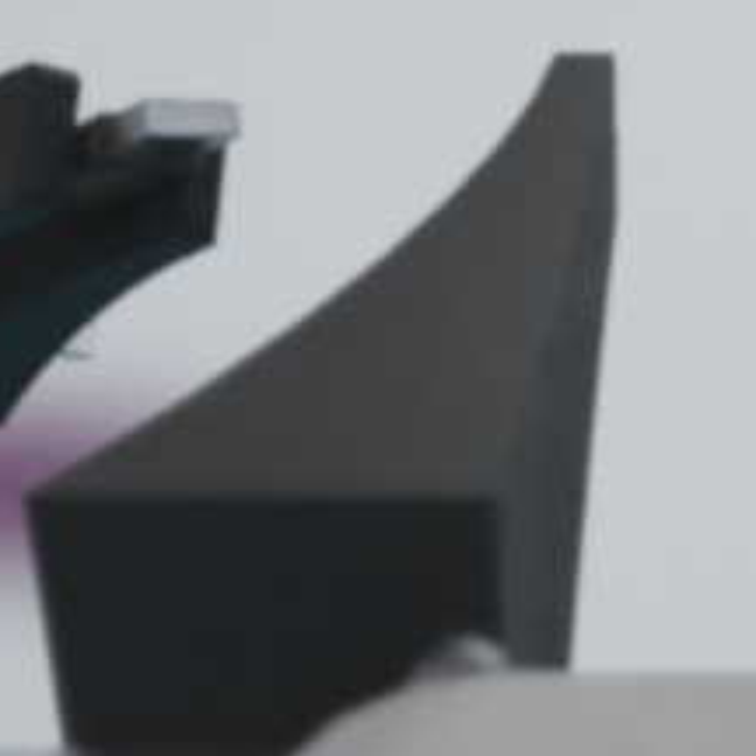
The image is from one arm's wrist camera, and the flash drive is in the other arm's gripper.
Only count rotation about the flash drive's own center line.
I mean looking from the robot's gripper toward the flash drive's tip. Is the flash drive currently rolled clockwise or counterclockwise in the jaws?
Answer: clockwise

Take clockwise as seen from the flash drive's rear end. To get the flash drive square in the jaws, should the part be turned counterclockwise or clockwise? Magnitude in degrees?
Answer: counterclockwise, 12°

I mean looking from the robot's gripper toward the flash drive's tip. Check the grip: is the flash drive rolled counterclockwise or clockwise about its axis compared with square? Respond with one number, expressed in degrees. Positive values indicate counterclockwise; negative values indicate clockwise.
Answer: -12
